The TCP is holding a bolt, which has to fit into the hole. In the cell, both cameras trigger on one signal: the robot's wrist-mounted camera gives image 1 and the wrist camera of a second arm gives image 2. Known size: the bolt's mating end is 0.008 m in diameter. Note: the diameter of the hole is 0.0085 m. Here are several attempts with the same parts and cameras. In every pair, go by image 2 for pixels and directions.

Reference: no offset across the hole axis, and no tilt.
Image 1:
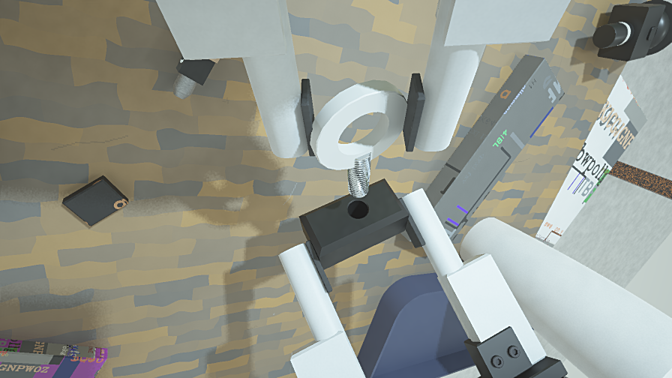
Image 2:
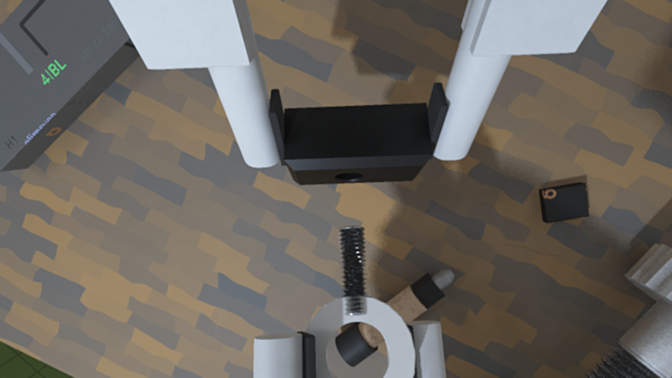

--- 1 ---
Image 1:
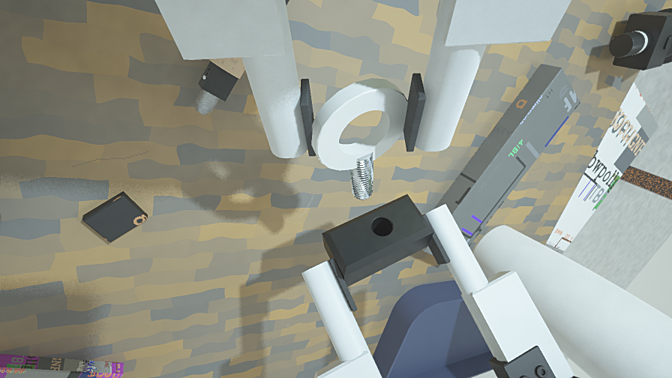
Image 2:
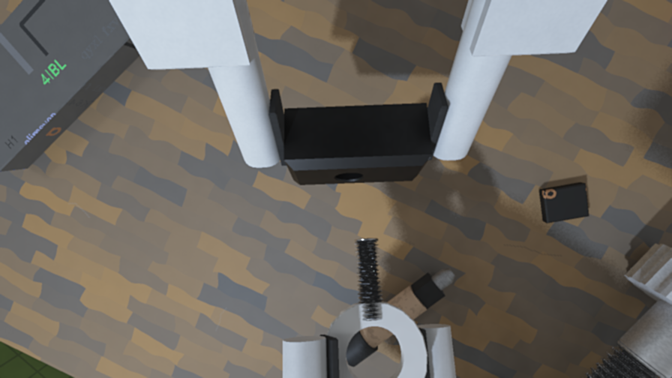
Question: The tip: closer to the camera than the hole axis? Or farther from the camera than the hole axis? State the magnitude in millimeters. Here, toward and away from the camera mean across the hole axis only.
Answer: 9 mm farther
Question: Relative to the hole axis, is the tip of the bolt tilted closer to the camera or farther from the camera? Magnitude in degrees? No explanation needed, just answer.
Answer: 2.8° closer
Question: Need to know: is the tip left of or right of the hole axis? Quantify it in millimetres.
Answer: 4 mm right
